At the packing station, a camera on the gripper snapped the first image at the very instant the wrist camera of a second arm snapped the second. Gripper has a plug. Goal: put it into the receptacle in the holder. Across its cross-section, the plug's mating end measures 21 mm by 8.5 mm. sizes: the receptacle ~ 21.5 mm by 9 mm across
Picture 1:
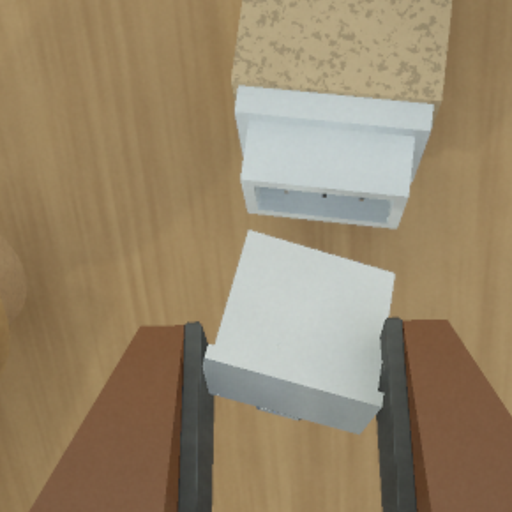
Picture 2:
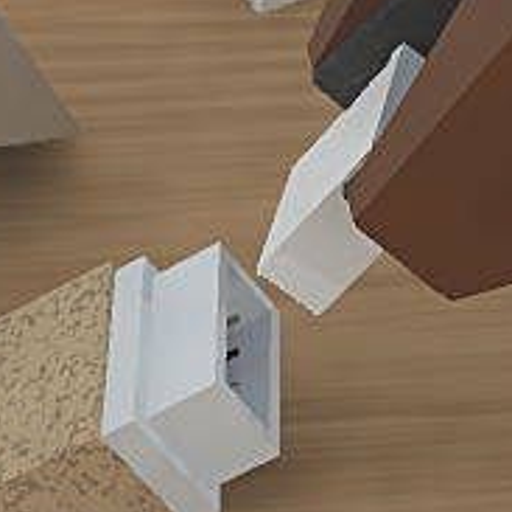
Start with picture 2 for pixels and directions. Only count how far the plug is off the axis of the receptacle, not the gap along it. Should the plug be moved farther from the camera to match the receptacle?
Yes

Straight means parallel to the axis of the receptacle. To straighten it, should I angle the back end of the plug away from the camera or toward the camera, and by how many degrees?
Away from the camera, 15.4 degrees

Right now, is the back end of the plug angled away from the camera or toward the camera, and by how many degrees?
Toward the camera, 15.4 degrees

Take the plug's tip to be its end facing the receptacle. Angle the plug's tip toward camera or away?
toward

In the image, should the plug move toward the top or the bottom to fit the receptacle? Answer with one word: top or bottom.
bottom

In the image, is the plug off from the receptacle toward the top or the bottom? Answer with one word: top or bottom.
top

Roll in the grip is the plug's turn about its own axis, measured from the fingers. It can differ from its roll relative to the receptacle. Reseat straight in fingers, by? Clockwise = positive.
-13.3°

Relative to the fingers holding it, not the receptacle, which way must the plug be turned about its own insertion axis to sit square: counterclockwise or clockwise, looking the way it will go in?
Counterclockwise

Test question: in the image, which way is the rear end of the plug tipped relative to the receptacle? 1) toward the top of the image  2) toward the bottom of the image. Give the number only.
1

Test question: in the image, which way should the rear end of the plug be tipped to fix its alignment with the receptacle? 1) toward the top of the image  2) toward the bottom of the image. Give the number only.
2

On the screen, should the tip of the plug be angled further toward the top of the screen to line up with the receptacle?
Yes

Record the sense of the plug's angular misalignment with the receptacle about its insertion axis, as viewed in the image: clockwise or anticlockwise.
clockwise

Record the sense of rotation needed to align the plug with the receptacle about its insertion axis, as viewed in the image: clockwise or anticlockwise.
anticlockwise
